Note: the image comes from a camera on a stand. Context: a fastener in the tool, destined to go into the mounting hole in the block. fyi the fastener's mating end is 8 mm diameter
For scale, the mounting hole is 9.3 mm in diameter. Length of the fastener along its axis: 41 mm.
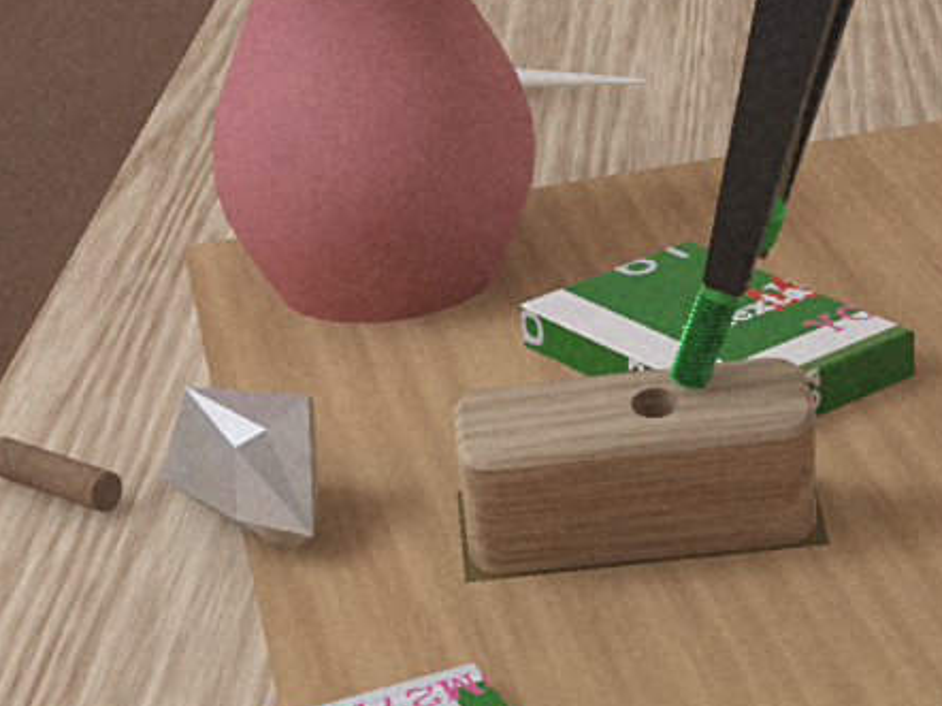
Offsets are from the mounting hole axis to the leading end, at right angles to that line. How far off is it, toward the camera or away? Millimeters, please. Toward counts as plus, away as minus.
-5.1 mm
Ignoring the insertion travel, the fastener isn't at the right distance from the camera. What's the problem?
It's too far from the camera.
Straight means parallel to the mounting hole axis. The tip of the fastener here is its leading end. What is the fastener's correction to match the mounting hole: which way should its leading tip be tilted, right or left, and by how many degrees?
Right, 20 degrees
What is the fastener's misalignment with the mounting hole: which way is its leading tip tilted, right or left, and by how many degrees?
Left, 20 degrees
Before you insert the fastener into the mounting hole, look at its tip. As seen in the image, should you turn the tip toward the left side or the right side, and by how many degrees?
The right side, 20 degrees
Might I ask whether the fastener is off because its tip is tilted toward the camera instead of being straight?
Yes
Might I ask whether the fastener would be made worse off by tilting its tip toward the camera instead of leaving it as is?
Yes
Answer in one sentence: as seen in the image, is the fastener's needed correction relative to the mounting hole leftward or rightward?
Its needed correction is leftward.
